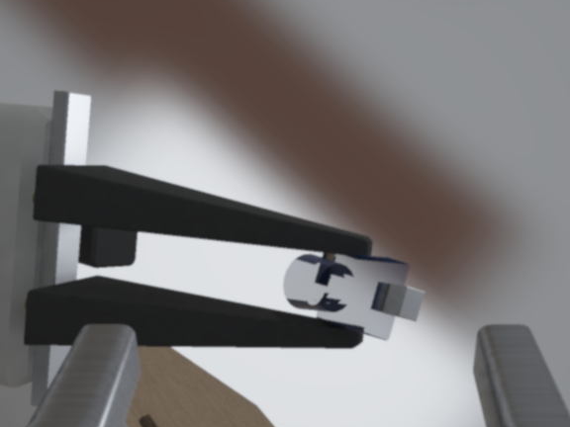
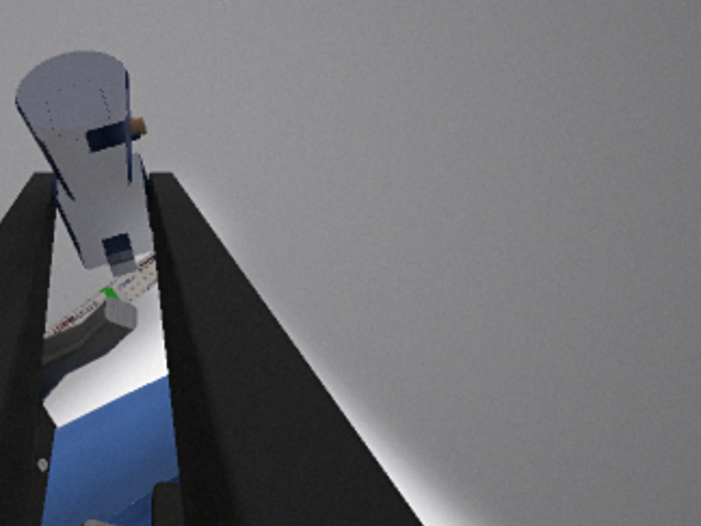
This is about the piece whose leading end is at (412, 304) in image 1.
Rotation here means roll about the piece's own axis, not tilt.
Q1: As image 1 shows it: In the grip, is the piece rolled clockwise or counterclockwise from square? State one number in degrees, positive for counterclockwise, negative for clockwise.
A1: -14

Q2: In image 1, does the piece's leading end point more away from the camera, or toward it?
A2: toward
